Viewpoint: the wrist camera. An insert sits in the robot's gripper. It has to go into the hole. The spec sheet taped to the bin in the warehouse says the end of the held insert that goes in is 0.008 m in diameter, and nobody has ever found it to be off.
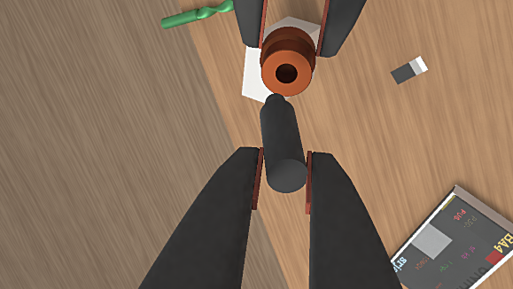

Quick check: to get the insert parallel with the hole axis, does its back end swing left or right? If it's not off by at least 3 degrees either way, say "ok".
Left
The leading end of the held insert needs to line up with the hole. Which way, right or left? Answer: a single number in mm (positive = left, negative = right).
-3.3
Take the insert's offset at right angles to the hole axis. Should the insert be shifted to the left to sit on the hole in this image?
No
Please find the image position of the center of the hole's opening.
(286, 73)
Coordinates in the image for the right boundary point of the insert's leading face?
(285, 102)
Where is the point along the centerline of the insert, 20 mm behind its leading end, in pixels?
(279, 128)
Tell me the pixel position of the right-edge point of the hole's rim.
(297, 74)
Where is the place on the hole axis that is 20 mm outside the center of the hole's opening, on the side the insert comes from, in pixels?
(284, 95)
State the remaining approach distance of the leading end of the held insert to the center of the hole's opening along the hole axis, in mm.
24.8 mm
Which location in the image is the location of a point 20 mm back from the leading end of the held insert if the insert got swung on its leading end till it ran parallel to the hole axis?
(272, 128)
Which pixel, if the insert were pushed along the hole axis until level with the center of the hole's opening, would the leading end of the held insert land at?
(278, 74)
